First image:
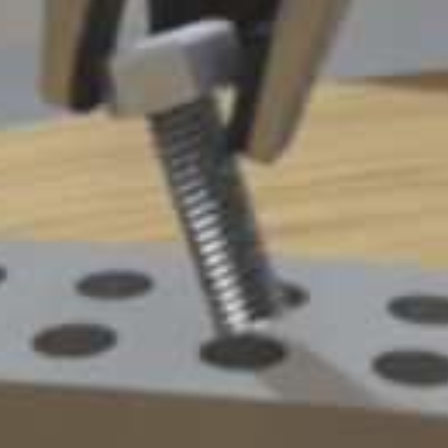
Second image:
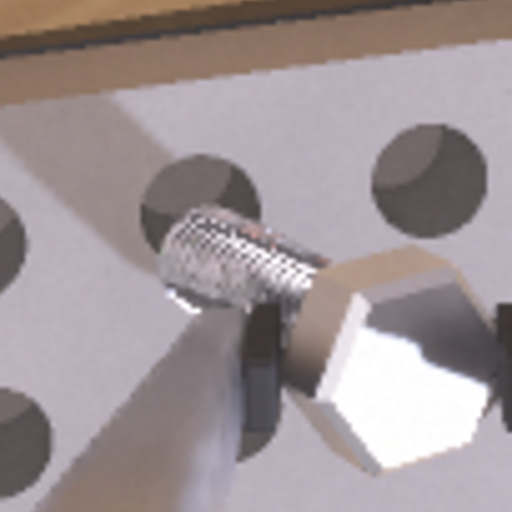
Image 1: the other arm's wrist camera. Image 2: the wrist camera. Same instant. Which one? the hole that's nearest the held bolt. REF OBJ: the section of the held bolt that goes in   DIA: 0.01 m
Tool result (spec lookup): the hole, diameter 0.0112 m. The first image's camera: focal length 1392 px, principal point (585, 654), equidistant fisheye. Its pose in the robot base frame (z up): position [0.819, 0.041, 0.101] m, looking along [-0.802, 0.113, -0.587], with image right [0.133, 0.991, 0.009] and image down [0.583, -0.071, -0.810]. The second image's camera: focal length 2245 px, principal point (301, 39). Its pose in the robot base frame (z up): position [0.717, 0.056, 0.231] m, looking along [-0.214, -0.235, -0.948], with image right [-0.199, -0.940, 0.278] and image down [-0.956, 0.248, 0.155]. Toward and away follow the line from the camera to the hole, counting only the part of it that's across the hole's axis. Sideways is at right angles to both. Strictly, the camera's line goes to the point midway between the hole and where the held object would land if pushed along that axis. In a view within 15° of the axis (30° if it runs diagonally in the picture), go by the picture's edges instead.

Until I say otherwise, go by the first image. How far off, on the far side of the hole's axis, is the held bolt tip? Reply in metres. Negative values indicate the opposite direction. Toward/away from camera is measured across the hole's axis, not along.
0.0033
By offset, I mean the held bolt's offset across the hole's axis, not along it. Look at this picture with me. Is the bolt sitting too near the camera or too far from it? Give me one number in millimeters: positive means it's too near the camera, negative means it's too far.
-3.3 mm
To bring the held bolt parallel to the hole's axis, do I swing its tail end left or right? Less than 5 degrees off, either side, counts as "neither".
Right
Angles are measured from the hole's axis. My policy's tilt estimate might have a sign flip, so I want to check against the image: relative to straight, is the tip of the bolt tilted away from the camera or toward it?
The tip is tilted toward the camera.
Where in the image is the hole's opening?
(242, 352)
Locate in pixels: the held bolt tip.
(250, 323)
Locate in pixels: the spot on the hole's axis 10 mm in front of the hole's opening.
(244, 277)
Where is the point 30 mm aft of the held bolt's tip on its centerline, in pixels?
(178, 97)
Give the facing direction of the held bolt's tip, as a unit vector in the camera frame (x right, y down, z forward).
[0.21, 0.81, 0.54]
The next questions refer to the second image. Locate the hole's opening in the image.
(200, 213)
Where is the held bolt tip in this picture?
(204, 255)
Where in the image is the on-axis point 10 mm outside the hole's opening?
(213, 241)
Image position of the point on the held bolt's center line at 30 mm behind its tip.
(371, 347)
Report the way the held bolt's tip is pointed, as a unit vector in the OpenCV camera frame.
[-0.49, -0.16, 0.86]
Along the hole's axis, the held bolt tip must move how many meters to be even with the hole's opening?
0.0026 m
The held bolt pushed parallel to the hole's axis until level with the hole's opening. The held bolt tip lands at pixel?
(201, 248)
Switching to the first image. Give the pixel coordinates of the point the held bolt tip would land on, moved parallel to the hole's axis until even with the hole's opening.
(250, 341)
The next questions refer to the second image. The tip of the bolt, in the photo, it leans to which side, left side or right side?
left
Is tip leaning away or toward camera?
toward
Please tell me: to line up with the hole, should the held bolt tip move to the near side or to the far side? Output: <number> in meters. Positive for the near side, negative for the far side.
0.0032
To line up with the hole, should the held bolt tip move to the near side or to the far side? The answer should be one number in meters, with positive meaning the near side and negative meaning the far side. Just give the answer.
0.0032
